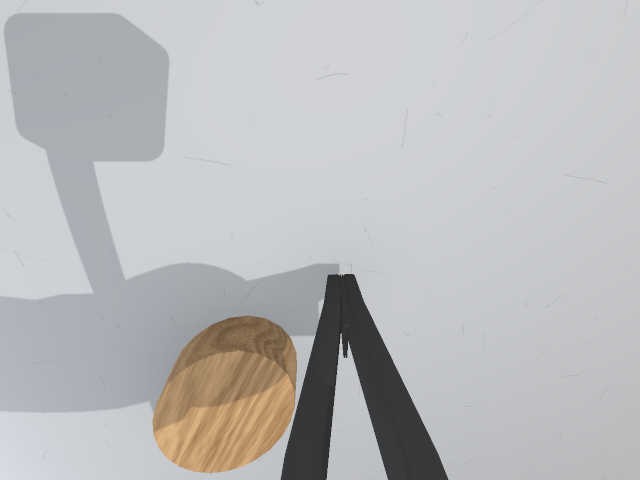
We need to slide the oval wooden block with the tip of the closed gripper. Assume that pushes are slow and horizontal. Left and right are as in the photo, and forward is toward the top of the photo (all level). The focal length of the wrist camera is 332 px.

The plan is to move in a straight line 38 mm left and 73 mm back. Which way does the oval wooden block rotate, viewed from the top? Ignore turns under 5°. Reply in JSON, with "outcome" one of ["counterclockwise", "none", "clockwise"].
{"outcome": "clockwise"}

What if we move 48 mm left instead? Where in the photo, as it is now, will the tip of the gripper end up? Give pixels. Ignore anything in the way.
[236, 290]

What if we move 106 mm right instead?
[567, 288]
